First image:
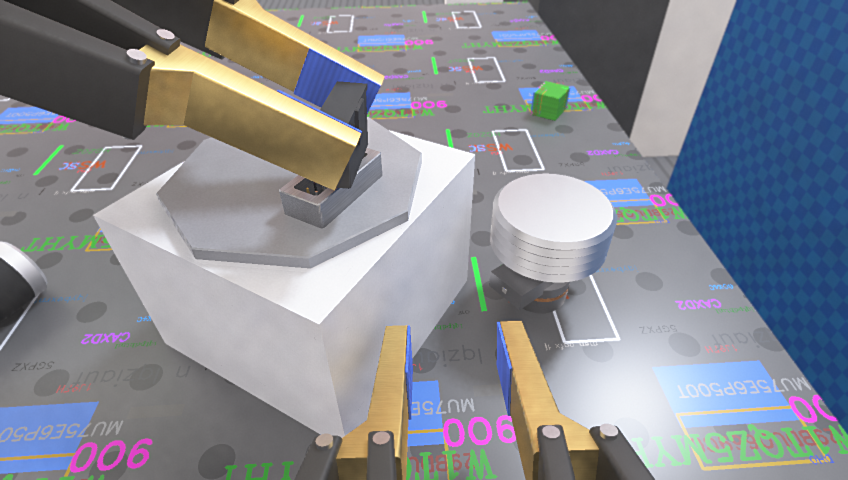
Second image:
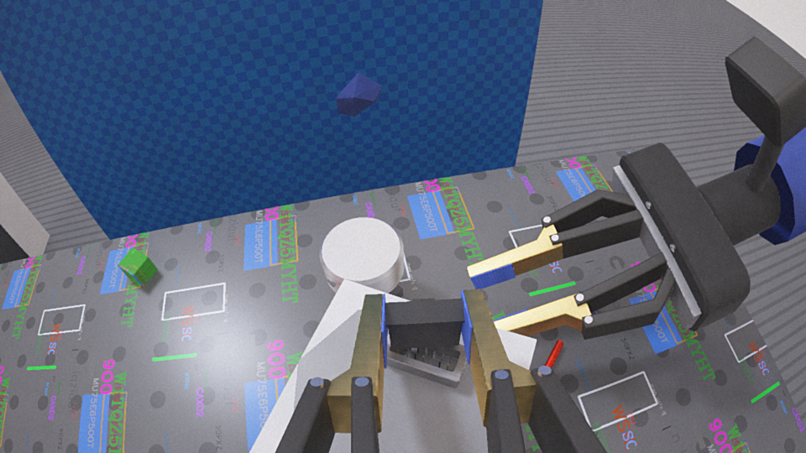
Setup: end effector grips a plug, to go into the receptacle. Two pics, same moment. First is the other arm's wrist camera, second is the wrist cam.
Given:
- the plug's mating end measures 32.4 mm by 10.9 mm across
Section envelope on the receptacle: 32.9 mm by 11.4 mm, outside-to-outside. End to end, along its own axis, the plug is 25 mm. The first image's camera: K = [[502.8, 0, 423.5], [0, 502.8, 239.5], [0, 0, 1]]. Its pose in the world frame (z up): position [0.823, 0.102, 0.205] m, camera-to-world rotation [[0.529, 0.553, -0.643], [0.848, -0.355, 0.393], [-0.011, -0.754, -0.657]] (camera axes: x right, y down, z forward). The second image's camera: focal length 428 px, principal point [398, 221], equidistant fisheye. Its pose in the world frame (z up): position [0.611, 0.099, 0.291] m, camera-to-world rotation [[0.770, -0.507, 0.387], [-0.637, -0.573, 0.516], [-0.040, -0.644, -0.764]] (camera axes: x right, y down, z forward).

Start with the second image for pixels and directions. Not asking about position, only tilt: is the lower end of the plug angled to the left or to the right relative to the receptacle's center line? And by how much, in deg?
1° right

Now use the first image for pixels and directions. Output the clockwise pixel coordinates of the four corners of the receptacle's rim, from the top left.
[292, 187], [345, 146], [368, 153], [316, 196]

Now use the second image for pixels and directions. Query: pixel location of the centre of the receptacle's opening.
[424, 351]

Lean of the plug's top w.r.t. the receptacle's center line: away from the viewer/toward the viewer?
Away

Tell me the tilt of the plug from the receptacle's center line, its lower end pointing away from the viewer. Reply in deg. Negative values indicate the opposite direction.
-2

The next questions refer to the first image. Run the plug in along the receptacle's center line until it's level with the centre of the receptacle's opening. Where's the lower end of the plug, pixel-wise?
[347, 171]

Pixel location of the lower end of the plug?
[346, 163]

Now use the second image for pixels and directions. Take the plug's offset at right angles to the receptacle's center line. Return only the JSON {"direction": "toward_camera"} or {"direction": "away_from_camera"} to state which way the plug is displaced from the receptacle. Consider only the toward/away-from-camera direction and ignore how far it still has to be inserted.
{"direction": "away_from_camera"}

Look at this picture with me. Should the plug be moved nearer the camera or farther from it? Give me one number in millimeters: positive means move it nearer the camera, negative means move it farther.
+6 mm

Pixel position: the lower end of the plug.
[424, 337]

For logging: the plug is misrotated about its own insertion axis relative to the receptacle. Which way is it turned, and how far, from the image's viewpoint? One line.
counterclockwise 23 degrees

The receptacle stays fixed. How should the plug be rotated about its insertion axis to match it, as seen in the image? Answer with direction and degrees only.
clockwise 23 degrees

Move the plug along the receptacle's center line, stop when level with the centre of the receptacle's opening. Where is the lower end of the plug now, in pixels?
[424, 340]

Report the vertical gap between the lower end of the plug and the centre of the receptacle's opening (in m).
0.003

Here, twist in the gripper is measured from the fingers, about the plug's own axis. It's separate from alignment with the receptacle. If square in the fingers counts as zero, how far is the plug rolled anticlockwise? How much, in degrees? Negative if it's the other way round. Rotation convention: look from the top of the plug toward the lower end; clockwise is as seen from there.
0

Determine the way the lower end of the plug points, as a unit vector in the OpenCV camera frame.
[0.06, 0.68, 0.73]

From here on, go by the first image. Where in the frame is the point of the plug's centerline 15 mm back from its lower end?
[343, 127]

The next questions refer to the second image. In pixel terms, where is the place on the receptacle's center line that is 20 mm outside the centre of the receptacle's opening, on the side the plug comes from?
[425, 333]

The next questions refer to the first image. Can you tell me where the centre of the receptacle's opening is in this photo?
[332, 169]

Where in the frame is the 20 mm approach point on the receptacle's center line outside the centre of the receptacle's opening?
[324, 122]

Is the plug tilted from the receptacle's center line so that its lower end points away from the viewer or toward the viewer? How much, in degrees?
0°

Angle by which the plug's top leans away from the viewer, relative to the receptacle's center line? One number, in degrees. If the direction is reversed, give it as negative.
0

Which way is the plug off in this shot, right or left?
It's off to the right.

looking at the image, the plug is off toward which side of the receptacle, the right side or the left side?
the right side
